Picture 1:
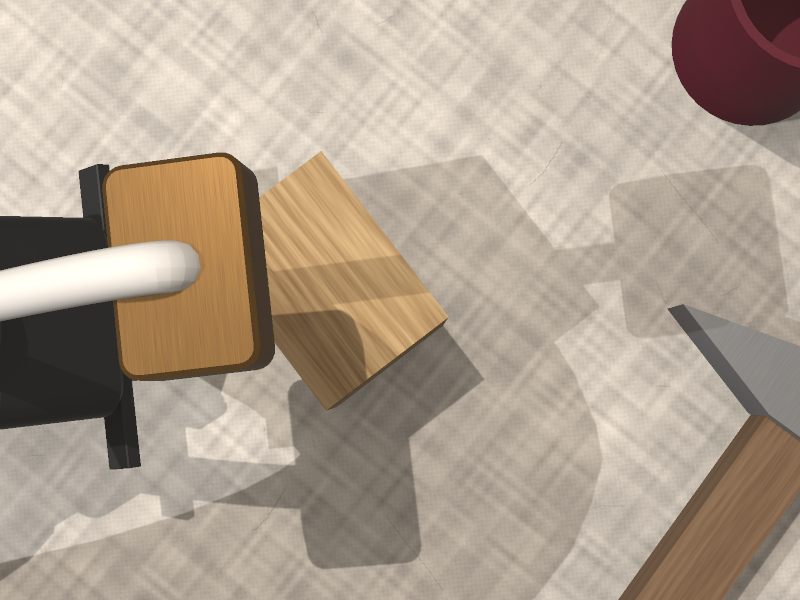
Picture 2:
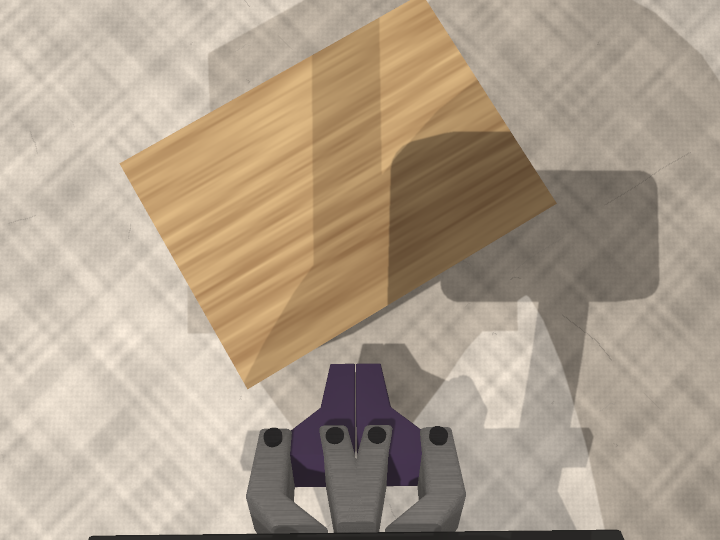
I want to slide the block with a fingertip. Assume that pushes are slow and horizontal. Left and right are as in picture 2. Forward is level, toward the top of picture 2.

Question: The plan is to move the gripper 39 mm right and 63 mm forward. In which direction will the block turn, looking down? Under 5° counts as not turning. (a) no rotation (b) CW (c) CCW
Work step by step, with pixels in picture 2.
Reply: The push goes from [355, 380] to [479, 176].
In picture 2, it goes mostly up.
The center of mass is at [342, 216]. Projected to the push's height, it's at [343, 221].
The push's line passes right of the center of mass.
Pushing up, right of the center of mass, turns it counterclockwise.
Answer: c
